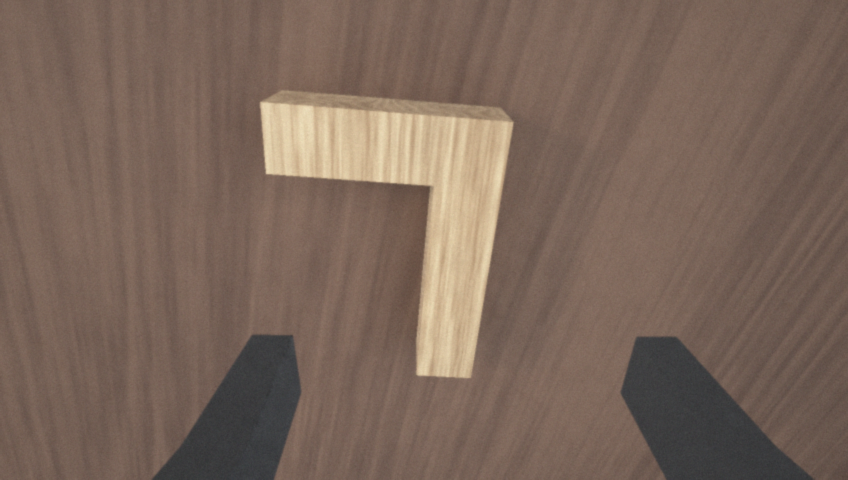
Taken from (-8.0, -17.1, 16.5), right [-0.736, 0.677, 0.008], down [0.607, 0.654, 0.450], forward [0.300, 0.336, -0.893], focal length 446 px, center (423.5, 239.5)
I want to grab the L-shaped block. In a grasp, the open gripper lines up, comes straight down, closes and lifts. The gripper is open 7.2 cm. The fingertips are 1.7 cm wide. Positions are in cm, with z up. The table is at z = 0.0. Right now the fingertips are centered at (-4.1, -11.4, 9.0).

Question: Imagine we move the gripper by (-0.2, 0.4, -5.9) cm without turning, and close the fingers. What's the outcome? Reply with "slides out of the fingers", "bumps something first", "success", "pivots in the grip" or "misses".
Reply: misses
